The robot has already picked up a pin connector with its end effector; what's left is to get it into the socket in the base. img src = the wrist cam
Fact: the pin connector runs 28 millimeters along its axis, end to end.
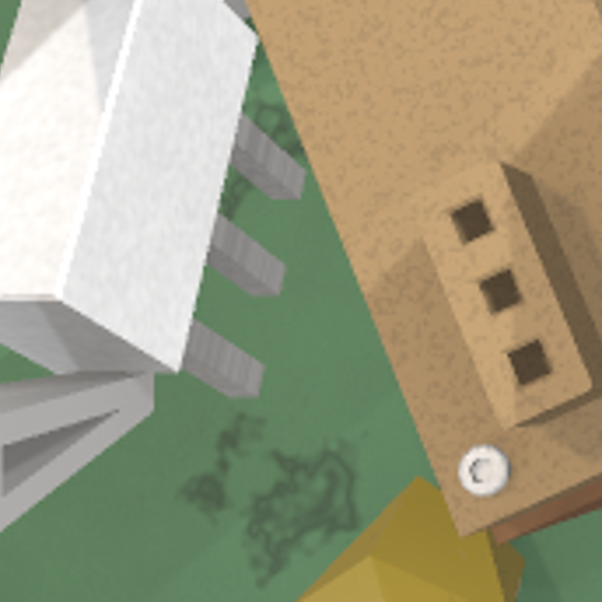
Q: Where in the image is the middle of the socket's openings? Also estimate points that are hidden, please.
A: (499, 291)
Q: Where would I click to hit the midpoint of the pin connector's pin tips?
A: (268, 280)
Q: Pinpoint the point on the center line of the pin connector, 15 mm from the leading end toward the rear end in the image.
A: (161, 199)
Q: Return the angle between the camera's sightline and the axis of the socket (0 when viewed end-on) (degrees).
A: 16
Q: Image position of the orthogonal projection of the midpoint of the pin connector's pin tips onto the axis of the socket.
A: (327, 261)
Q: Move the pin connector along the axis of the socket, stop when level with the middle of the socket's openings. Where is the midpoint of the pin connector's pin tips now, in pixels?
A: (455, 305)
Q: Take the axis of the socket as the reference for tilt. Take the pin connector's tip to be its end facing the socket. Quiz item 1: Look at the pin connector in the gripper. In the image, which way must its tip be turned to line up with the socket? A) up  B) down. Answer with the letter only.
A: A
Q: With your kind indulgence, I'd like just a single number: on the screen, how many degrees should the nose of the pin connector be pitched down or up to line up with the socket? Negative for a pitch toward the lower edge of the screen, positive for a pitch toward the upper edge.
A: +17°
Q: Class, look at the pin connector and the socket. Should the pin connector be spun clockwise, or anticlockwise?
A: anticlockwise
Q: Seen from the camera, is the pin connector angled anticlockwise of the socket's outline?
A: No
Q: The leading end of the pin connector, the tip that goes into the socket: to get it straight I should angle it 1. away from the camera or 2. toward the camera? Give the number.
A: 1
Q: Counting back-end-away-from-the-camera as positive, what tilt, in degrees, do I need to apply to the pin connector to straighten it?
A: -10 degrees
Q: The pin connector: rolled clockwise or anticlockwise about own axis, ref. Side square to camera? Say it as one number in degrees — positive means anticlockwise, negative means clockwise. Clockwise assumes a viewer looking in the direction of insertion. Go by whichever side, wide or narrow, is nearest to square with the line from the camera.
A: 33
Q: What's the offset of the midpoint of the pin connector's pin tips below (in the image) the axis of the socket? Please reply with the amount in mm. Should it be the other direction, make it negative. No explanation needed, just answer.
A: 2
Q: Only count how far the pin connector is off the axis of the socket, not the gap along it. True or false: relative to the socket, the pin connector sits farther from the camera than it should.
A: True
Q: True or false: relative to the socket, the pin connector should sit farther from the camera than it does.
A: False
